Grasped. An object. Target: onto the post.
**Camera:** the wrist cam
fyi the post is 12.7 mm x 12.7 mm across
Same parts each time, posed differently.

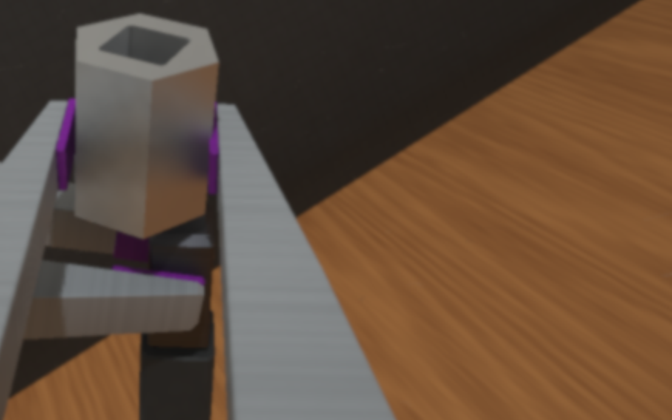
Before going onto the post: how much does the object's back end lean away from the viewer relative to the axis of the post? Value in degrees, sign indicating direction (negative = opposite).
+1.1

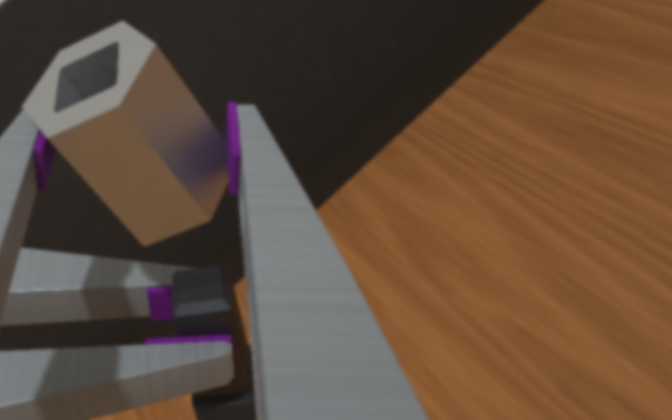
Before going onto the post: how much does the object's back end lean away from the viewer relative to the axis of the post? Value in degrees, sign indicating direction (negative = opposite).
-2.9

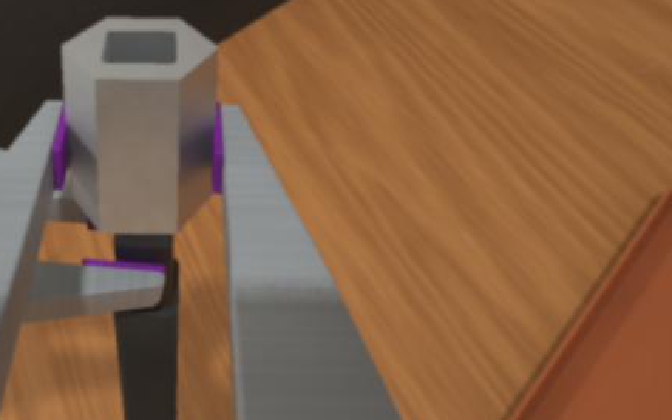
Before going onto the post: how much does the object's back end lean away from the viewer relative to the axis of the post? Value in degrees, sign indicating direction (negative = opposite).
+19.2

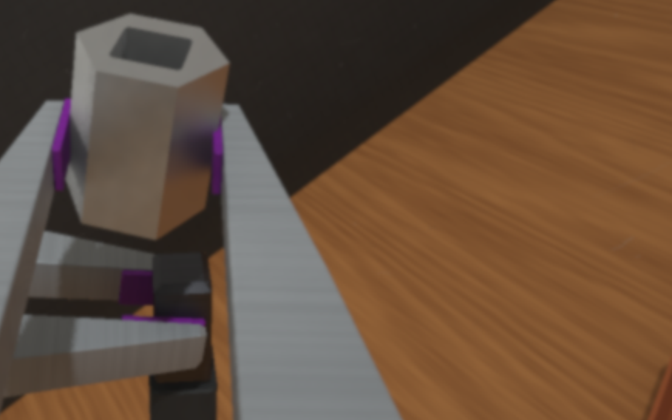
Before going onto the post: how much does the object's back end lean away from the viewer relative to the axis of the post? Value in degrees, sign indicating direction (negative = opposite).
-0.5
